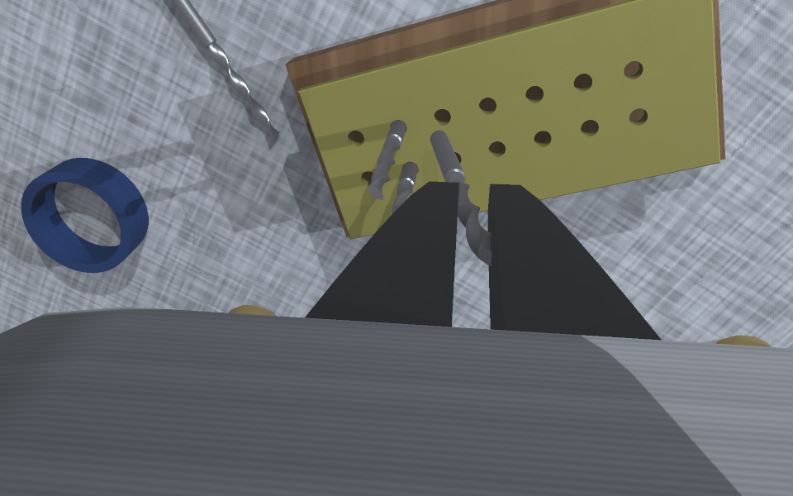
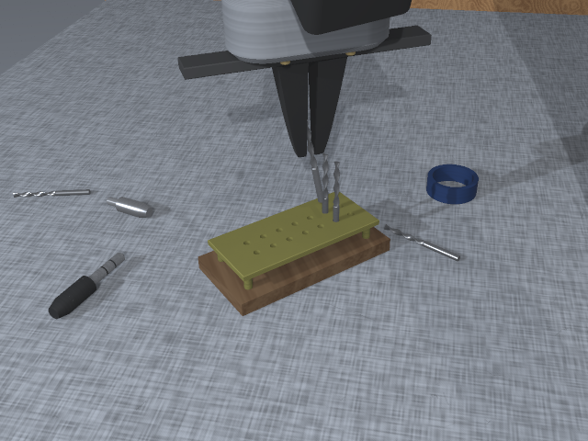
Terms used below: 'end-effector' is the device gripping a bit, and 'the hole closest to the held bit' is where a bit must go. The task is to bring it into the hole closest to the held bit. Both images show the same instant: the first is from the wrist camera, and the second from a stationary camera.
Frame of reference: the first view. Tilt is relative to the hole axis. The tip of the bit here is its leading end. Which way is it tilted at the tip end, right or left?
left
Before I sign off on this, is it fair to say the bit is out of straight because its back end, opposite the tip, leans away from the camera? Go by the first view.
No
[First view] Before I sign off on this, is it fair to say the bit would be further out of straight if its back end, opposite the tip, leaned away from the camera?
No
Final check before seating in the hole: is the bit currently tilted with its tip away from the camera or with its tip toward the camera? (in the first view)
It is tilted with its tip 2° away from the camera.
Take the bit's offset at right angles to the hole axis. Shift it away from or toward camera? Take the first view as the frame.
Away
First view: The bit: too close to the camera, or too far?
Too close
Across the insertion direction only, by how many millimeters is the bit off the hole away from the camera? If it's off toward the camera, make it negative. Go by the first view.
-0.8 mm
